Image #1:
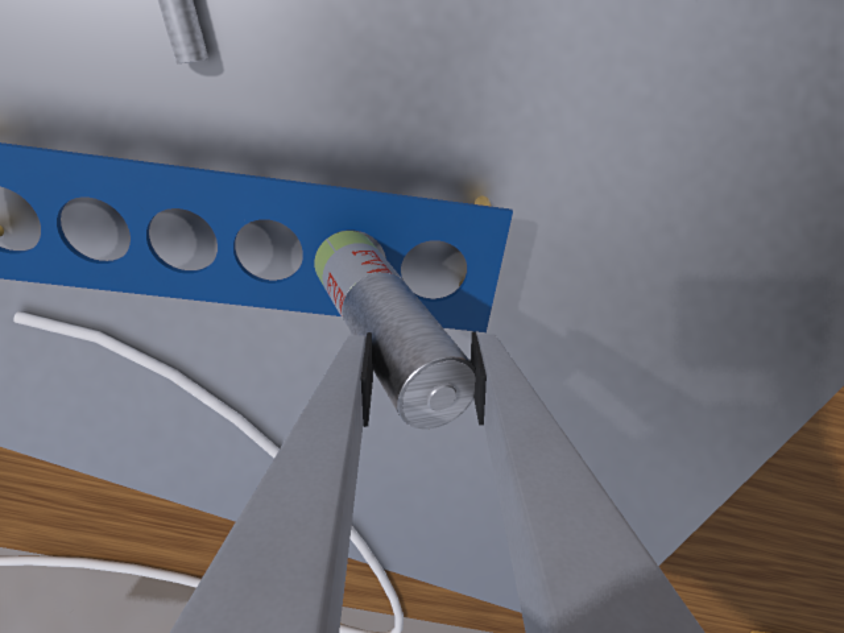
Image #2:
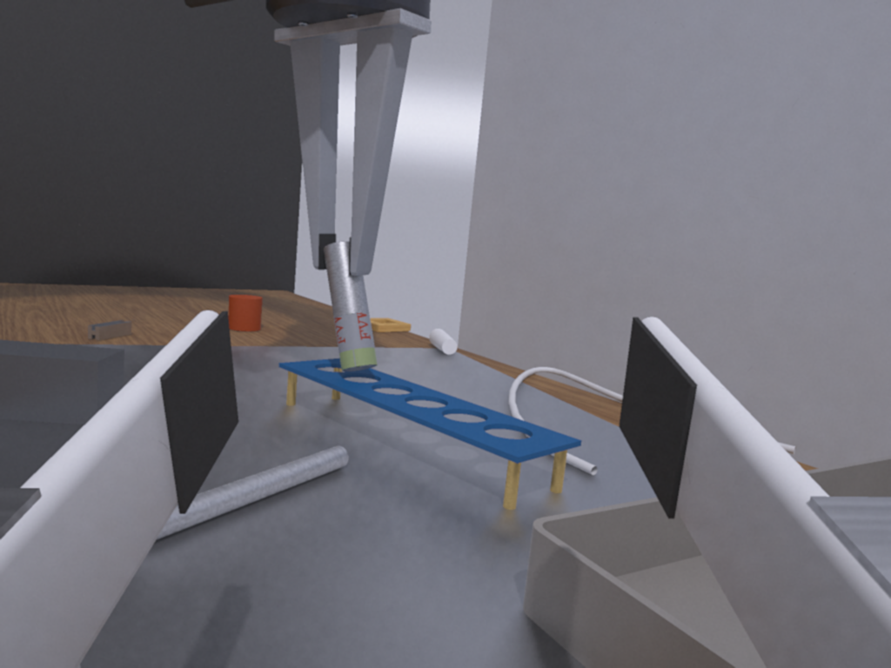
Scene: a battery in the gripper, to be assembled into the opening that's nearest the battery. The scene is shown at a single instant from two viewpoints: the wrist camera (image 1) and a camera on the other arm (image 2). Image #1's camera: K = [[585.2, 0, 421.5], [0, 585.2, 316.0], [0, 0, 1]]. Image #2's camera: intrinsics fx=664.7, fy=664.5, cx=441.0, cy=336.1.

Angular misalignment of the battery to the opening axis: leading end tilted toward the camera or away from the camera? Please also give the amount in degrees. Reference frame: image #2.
19° toward
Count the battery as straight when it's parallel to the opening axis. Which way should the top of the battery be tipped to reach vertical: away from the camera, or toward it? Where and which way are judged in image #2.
toward
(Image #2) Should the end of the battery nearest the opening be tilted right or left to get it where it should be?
left
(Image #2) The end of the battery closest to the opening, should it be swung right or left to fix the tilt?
It should be swung left.
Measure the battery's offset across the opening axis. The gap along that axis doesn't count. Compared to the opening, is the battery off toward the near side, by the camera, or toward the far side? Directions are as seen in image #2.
Toward the near side, 3 mm.
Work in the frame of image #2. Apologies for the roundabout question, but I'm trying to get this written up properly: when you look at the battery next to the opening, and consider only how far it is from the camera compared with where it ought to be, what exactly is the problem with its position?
It's too close to the camera
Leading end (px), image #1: (345, 259)
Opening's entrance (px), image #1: (352, 262)
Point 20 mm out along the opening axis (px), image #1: (346, 291)
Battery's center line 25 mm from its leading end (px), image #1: (374, 301)
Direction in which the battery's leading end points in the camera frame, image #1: [-0.40, -0.50, 0.77]
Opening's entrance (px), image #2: (361, 377)
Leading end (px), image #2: (359, 368)
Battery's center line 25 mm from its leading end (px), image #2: (352, 320)
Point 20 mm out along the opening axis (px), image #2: (364, 339)
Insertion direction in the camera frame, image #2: [-0.09, 0.98, 0.16]
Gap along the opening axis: 5 mm
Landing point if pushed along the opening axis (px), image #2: (358, 378)
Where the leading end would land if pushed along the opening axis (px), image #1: (346, 252)
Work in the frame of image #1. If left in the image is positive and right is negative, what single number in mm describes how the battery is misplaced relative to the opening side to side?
+2 mm
